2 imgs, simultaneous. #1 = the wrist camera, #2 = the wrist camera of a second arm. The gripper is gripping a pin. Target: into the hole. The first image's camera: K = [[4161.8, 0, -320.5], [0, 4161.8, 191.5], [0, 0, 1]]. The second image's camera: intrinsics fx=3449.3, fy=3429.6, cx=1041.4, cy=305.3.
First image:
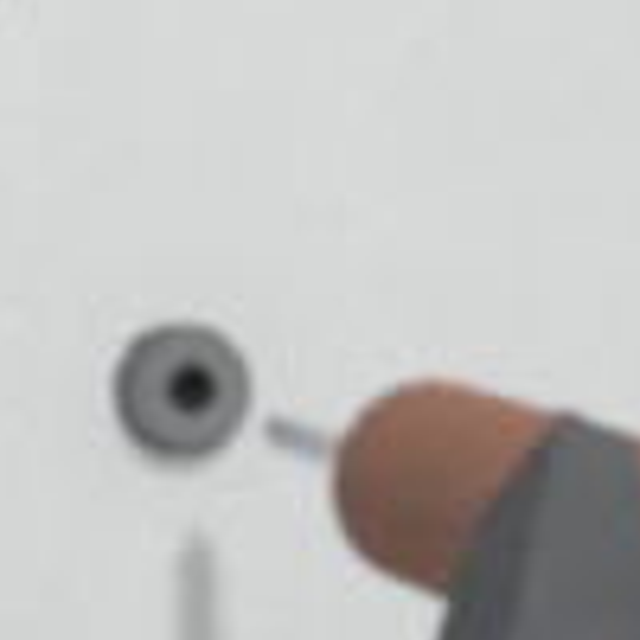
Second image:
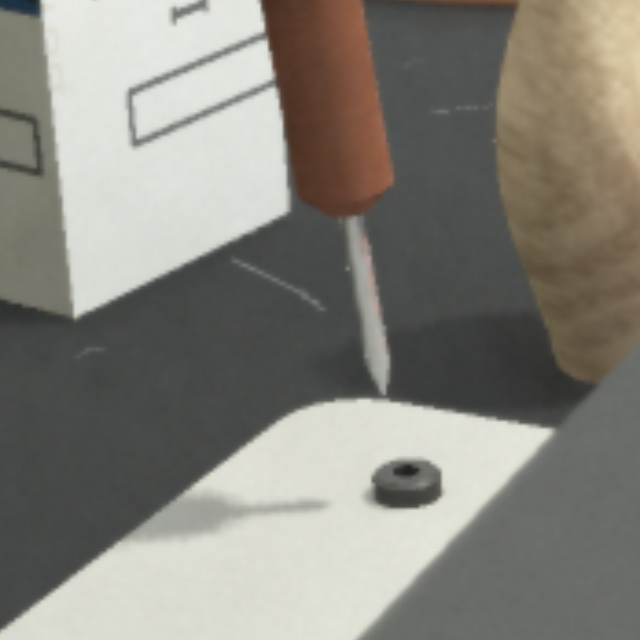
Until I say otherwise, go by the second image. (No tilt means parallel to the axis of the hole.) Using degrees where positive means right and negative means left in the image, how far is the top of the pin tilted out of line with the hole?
-6.1°

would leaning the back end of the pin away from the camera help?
no

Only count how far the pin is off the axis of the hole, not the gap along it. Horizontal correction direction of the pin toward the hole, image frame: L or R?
R
